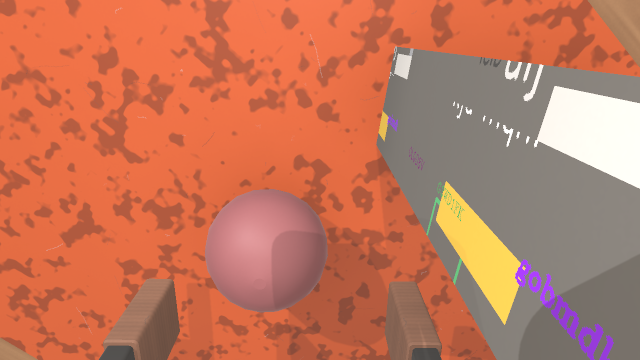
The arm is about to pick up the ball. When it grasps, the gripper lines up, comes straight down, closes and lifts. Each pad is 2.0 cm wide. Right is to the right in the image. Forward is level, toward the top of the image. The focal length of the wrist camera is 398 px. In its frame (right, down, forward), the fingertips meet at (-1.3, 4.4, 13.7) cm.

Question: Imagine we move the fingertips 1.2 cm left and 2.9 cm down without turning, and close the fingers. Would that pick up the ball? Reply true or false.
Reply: true

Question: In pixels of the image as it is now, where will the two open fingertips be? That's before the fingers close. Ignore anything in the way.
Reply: (171, 262) and (346, 264)

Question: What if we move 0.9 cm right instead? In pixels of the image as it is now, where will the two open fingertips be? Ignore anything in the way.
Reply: (203, 306) and (412, 308)

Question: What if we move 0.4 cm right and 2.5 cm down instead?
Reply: (207, 266) and (386, 268)
